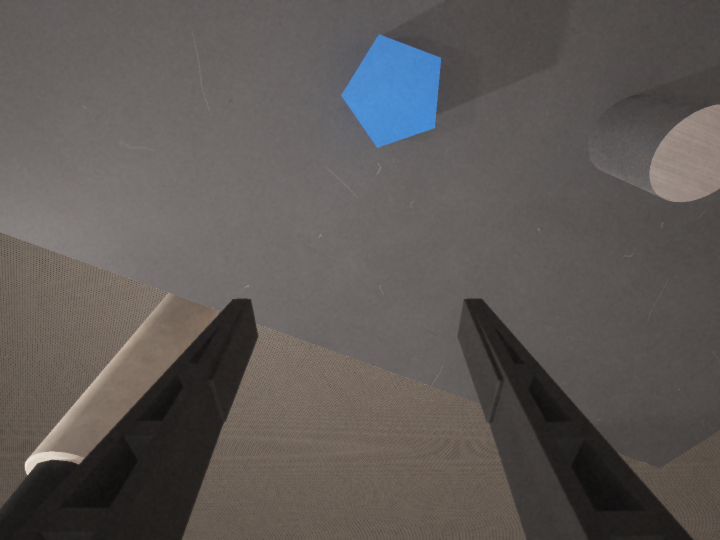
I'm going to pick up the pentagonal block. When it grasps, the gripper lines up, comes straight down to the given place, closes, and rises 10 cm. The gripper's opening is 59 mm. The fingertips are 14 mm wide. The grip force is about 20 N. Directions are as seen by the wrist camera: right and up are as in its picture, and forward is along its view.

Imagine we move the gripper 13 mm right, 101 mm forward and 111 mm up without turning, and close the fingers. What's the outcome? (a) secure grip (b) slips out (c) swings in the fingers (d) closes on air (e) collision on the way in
a

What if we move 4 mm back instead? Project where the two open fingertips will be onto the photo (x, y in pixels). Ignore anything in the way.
[251, 320] and [464, 320]

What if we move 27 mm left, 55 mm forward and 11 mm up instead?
[231, 275] and [364, 275]

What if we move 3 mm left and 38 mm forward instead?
[277, 305] and [426, 304]

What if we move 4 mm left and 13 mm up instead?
[242, 272] and [447, 272]
